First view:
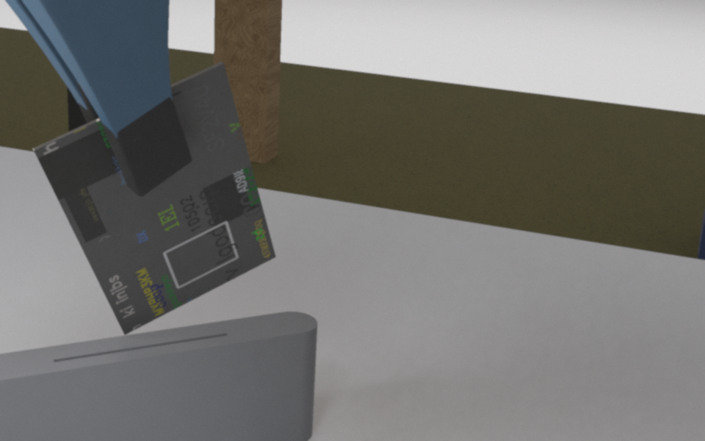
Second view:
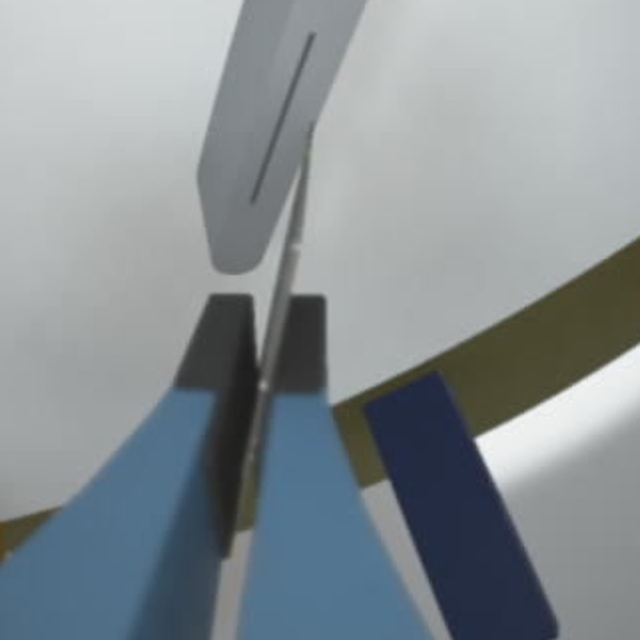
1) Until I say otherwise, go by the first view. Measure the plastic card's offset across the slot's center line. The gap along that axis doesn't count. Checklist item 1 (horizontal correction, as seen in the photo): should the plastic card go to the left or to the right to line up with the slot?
Left

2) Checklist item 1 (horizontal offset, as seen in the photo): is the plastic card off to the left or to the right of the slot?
Right

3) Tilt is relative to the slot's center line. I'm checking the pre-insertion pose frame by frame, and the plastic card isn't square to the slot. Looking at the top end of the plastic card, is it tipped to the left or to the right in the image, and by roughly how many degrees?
To the left, about 13°

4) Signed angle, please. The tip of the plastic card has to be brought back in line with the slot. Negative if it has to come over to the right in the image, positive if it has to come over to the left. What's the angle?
13°

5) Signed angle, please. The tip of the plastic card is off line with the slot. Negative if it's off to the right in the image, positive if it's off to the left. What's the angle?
-13°

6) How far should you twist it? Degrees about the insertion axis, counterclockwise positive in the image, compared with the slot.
-3

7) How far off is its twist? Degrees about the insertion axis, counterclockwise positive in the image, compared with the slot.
+3

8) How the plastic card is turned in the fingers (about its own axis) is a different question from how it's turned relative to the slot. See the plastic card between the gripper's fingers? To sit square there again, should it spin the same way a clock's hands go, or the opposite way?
It should spin the opposite way to a clock's hands, by 13°.

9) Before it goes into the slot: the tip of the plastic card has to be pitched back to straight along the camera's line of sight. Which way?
Toward the lens

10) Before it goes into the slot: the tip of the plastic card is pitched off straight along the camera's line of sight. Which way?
Away from the lens

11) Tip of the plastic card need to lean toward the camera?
Yes

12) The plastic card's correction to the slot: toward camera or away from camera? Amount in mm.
Toward camera, 13.0 mm.

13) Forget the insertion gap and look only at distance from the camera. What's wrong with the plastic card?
Too far from the camera.
